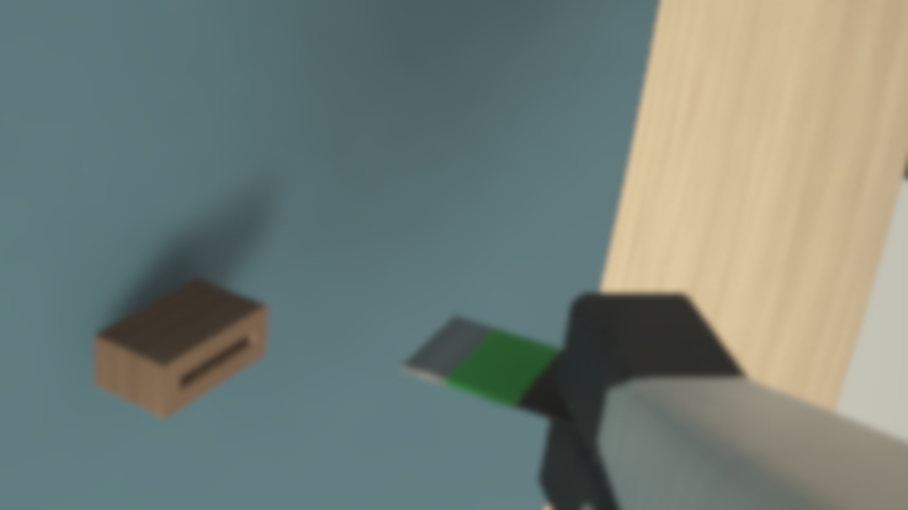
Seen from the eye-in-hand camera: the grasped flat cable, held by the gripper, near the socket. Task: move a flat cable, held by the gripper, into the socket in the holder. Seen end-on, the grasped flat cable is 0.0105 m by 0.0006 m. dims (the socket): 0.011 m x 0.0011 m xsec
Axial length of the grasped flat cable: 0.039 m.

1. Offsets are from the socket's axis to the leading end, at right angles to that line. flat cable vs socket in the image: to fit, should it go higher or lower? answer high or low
low
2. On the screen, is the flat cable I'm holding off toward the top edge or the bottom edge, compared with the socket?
top
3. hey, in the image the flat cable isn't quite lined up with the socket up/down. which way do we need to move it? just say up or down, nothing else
down
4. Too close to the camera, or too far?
Too close.
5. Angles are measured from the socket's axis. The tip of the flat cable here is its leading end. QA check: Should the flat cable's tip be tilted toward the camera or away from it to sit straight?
The tip should be tilted 4° away from the camera.
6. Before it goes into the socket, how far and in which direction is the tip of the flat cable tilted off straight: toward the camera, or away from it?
4° toward the camera
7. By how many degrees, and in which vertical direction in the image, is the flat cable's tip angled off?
3° down
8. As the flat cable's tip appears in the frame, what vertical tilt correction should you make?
Tip tilted up
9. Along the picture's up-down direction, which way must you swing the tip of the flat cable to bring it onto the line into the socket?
Upward
